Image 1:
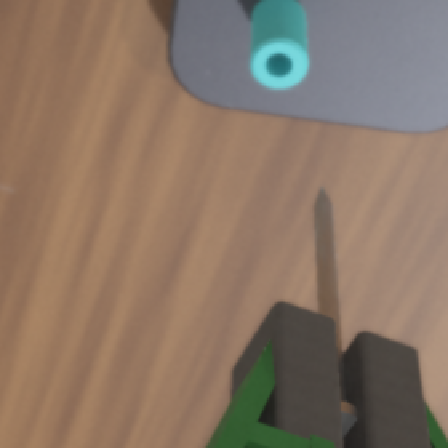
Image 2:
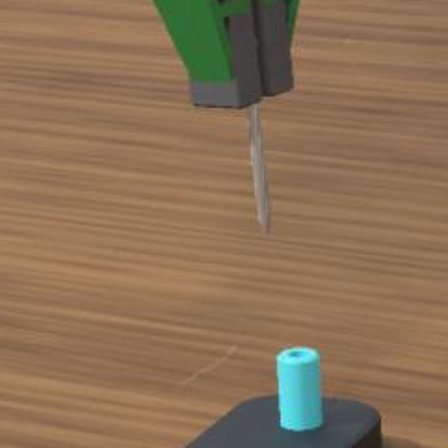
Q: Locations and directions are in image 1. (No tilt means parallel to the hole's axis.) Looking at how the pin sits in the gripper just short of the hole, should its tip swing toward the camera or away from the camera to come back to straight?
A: Its tip should swing 4° away from the camera.

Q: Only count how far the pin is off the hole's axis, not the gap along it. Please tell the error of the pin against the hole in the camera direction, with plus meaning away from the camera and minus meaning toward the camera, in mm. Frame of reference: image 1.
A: +2.8 mm

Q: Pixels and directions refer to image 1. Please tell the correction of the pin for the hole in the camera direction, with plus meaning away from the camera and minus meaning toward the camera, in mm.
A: -2.8 mm

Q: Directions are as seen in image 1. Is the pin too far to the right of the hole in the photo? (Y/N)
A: Y
